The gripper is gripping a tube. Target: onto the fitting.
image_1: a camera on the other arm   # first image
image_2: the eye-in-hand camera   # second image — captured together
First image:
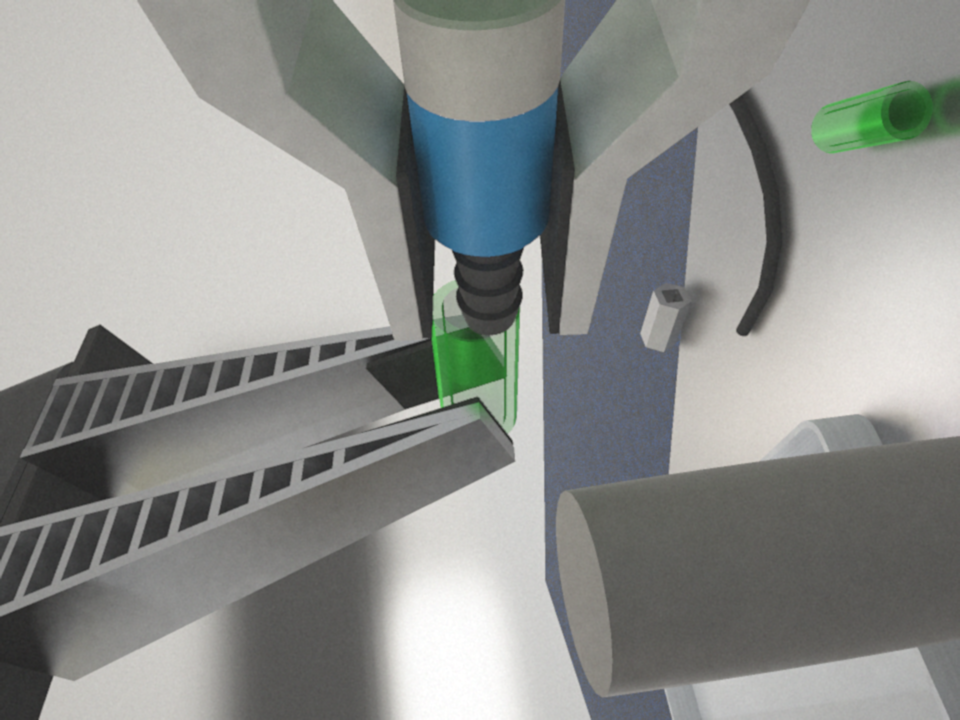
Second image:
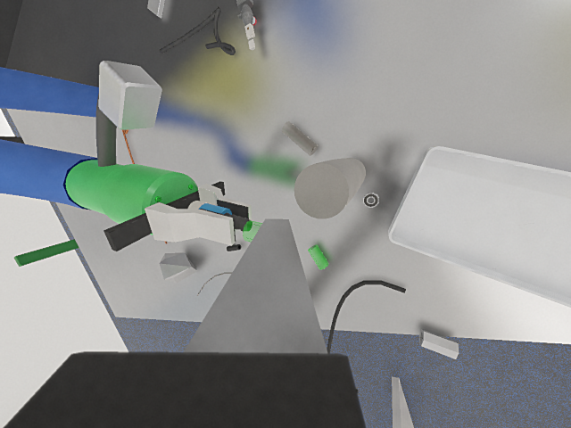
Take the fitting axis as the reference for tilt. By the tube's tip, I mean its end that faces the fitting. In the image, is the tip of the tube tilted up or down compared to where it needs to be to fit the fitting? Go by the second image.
down

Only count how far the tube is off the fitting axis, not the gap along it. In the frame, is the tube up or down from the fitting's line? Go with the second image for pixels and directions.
It's down from the line in the frame.

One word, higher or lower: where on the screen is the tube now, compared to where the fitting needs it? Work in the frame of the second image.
lower

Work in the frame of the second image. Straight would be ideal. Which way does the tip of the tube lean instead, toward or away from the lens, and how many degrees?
Away from the lens, 2°

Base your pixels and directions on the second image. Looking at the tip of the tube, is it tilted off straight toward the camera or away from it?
Away

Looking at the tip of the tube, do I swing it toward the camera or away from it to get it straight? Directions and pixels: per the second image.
Toward
